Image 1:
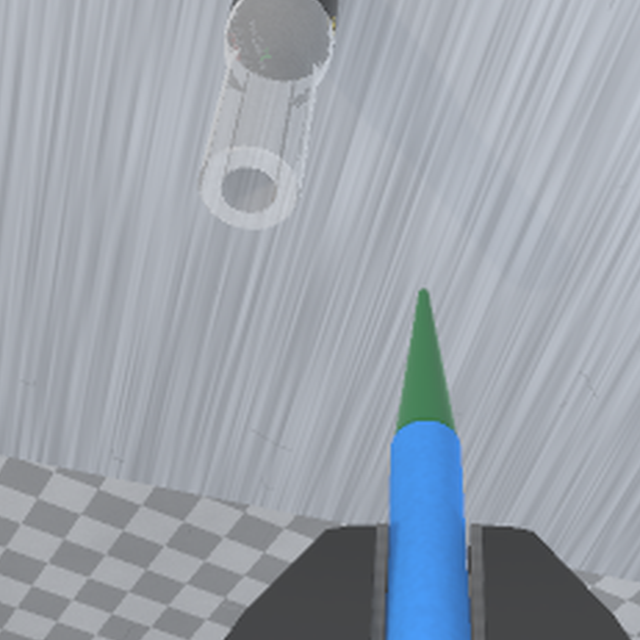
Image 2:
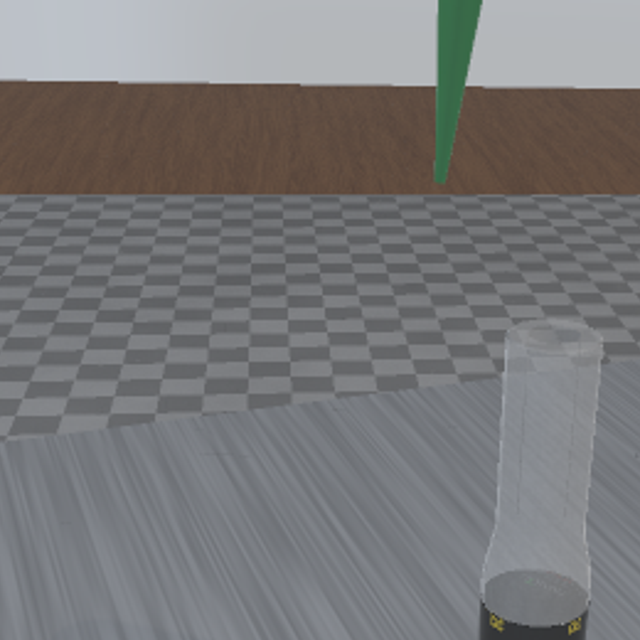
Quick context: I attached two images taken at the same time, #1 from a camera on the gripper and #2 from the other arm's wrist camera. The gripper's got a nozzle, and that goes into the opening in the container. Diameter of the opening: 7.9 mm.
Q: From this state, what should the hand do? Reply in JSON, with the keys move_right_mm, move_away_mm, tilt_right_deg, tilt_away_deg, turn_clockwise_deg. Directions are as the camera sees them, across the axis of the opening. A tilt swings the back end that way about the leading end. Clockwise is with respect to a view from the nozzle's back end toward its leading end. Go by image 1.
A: {"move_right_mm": -24.3, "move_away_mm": 6.2, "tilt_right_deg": 0, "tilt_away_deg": 9, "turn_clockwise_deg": 0}

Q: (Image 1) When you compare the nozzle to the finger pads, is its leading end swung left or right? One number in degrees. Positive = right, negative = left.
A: -1

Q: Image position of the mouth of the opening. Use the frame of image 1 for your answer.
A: [248, 190]

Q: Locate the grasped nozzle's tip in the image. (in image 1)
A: [423, 293]

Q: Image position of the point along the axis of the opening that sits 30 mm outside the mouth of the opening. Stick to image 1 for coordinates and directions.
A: [220, 332]

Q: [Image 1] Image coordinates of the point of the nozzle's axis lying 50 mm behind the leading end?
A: [427, 581]

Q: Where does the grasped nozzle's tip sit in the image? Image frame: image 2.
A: [440, 181]

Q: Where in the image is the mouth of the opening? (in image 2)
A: [554, 334]

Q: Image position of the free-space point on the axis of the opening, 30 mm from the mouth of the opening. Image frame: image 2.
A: [570, 121]

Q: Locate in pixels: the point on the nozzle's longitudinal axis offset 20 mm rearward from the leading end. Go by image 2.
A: [458, 10]

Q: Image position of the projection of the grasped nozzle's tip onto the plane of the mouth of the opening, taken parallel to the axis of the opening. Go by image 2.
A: [435, 376]

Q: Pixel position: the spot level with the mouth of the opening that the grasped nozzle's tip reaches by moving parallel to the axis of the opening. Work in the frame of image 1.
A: [425, 174]

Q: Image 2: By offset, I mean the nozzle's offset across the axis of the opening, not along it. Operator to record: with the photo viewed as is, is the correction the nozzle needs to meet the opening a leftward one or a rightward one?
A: Rightward

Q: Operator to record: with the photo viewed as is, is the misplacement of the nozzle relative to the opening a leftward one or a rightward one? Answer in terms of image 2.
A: Leftward

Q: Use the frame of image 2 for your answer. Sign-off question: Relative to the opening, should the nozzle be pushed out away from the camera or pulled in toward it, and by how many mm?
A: Out away from the camera, 18.8 mm

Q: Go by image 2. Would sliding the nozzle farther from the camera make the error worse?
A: No
